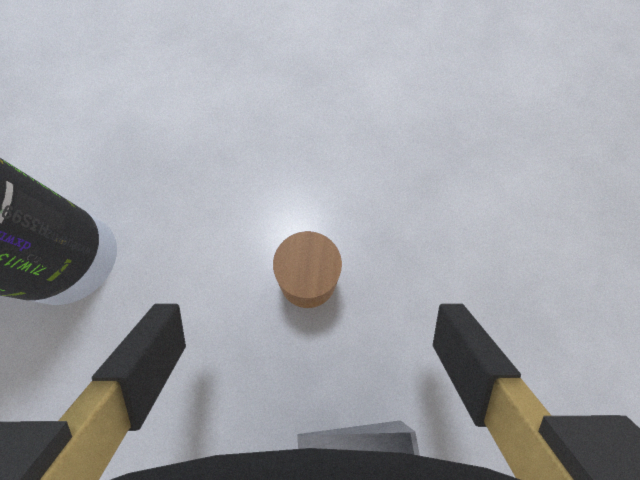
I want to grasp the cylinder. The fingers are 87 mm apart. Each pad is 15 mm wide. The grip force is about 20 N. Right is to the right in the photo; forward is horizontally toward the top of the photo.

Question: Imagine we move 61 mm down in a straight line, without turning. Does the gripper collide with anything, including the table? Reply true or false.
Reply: true
